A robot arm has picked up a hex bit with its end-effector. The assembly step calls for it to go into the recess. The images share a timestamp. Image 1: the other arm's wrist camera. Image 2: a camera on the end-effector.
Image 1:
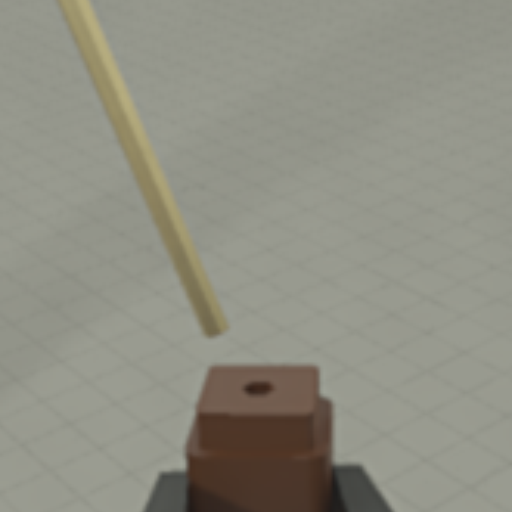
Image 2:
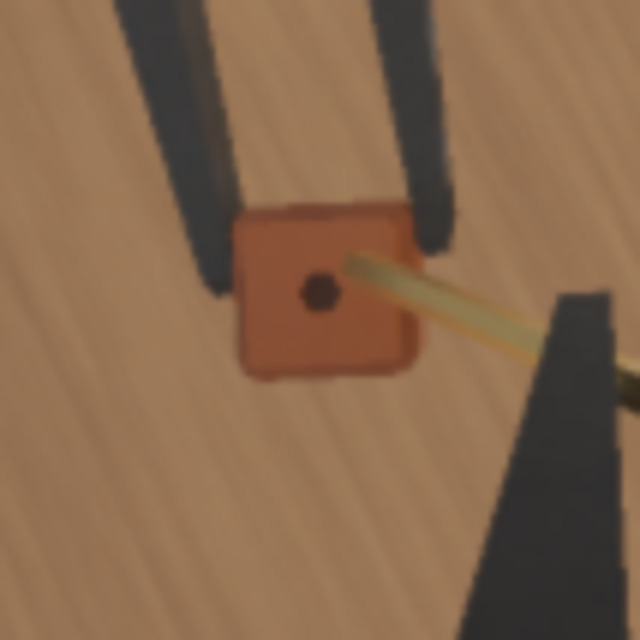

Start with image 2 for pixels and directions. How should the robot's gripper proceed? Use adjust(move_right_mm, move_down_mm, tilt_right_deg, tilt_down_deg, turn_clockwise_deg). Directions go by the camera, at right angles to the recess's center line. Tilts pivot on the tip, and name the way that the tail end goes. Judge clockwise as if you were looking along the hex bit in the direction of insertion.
adjust(-3.9, 2.5, -21, -6, 0)
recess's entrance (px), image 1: [258, 388]
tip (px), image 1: [217, 333]
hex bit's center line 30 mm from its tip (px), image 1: [104, 73]
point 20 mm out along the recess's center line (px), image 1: [250, 220]
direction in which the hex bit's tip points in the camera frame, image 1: [0.39, 0.88, 0.27]
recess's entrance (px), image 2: [320, 292]
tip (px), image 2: [358, 266]
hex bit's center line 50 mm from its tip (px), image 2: [587, 366]
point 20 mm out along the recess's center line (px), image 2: [298, 302]
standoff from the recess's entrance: 7.9 mm
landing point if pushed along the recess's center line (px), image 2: [365, 264]
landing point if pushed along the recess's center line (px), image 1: [221, 397]
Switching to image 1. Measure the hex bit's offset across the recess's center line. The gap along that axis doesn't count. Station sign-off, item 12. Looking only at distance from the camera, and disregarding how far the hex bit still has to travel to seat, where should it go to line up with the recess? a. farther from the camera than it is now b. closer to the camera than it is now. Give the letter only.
a
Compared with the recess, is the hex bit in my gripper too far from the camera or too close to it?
It's too close to the camera.
